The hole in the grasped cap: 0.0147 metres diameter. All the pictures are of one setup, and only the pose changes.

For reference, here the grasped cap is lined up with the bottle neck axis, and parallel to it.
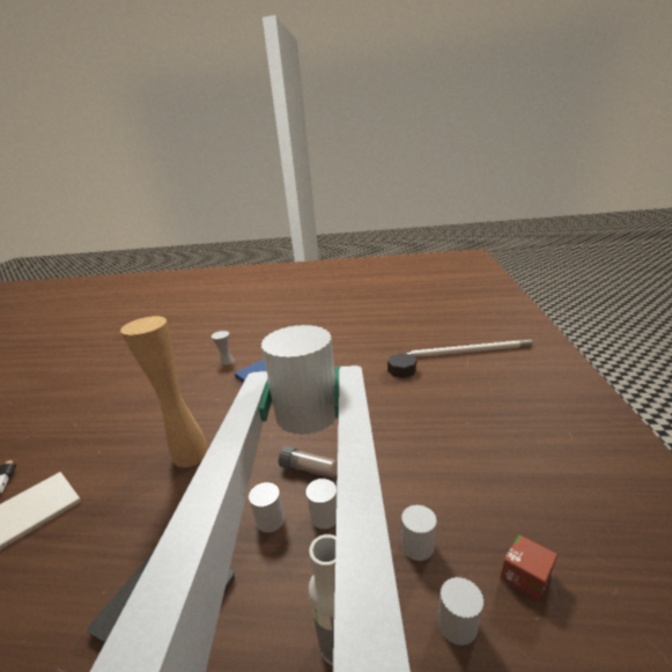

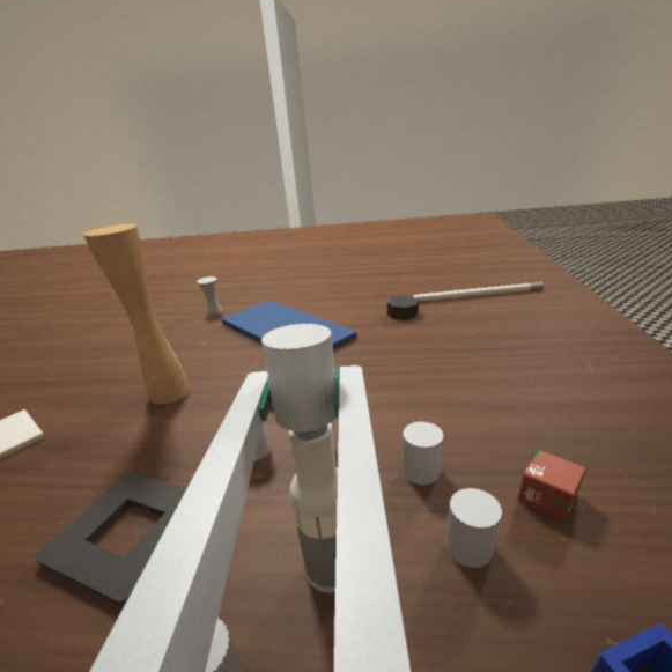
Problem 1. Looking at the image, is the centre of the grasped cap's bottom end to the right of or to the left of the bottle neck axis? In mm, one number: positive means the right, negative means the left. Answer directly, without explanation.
-0.6
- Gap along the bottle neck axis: 7.2 mm

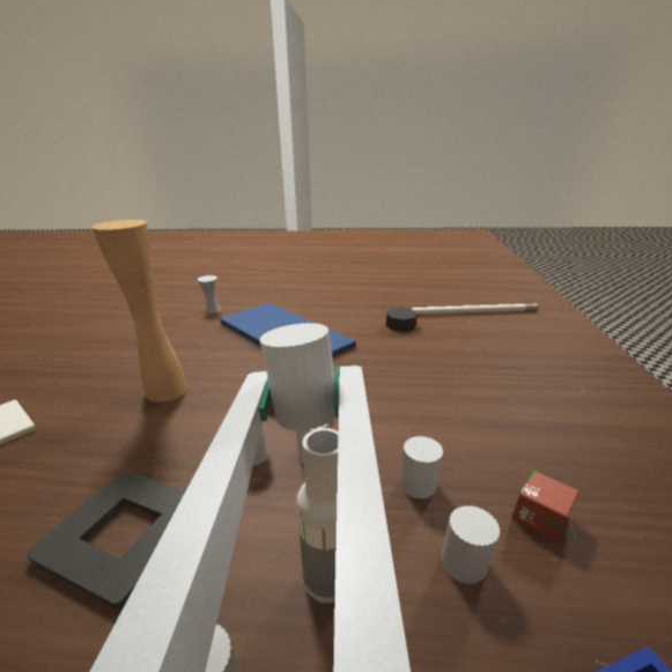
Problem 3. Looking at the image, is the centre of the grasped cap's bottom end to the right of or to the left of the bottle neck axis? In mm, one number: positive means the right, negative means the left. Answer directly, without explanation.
-4.7
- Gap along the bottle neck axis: 12.1 mm

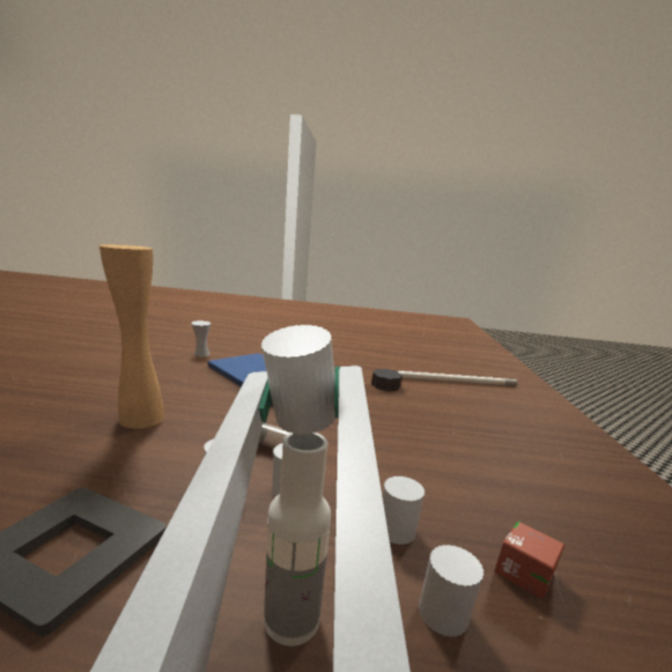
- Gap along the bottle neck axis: 7.5 mm

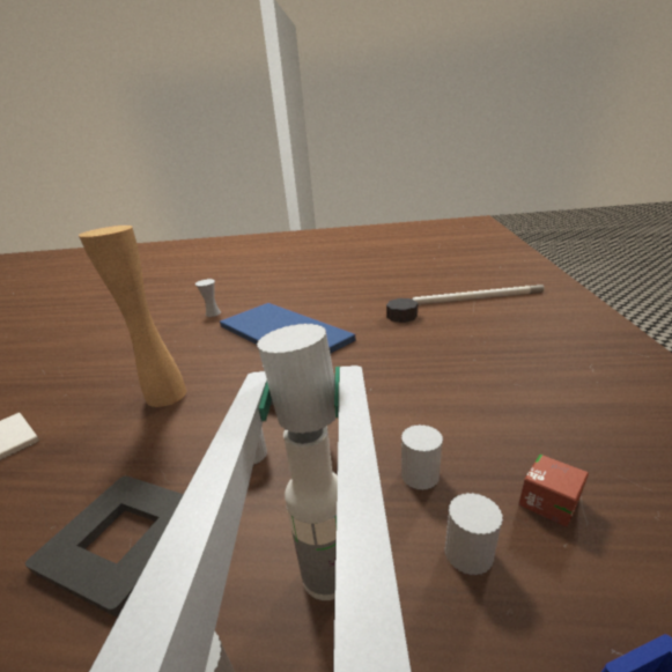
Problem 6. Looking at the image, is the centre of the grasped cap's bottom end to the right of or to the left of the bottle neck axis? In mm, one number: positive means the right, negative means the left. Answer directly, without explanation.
1.9
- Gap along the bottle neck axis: 5.7 mm

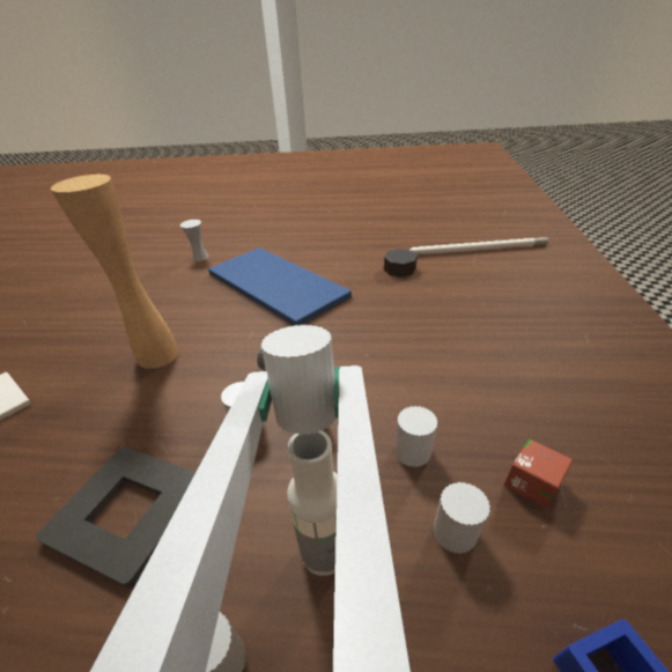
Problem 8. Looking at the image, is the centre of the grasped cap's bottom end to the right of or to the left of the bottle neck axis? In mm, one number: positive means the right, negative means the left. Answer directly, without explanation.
0.5
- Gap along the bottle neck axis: 9.2 mm

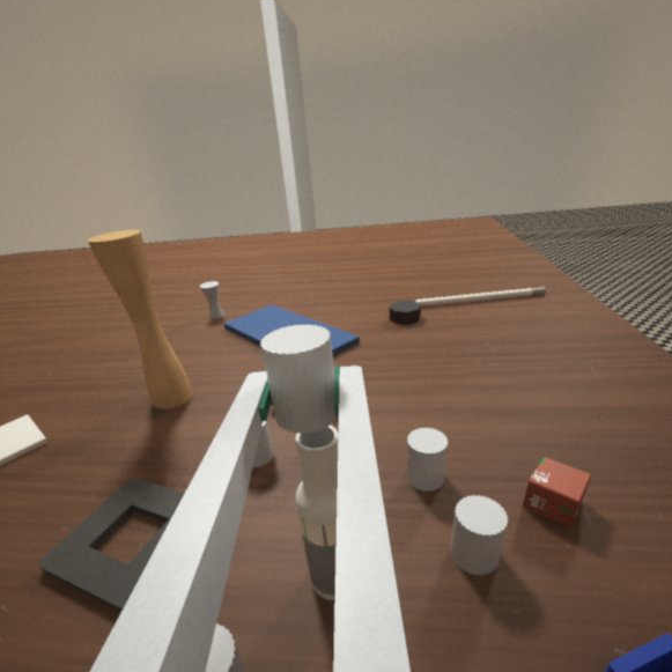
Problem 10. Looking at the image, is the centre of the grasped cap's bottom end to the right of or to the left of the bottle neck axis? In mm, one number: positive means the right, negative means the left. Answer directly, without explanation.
-2.0
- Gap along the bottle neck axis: 8.9 mm
